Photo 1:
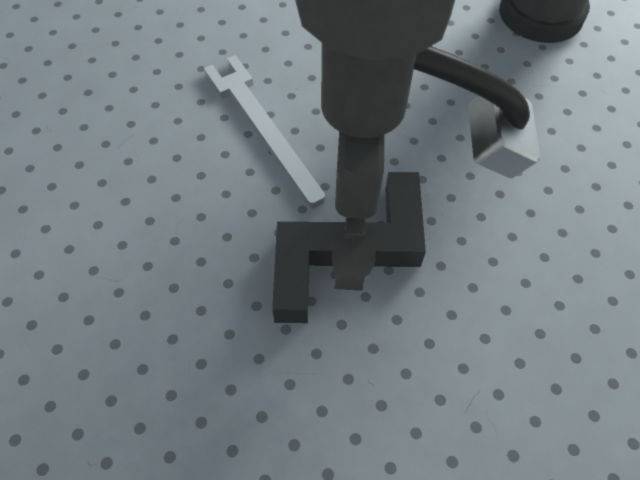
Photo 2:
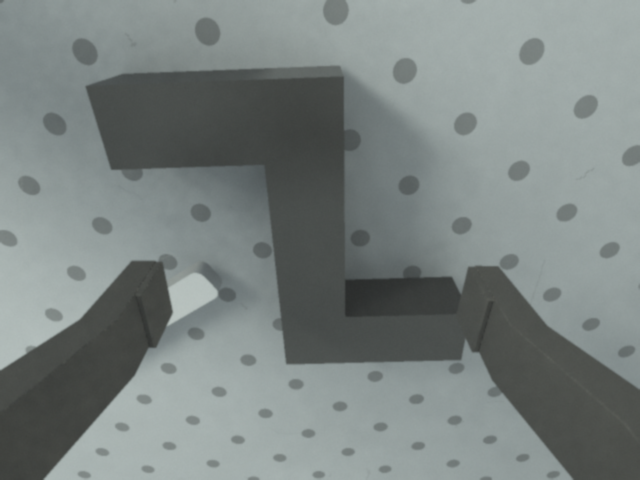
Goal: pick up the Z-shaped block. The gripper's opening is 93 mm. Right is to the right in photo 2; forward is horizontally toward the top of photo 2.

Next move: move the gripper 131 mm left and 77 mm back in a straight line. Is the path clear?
Yes.
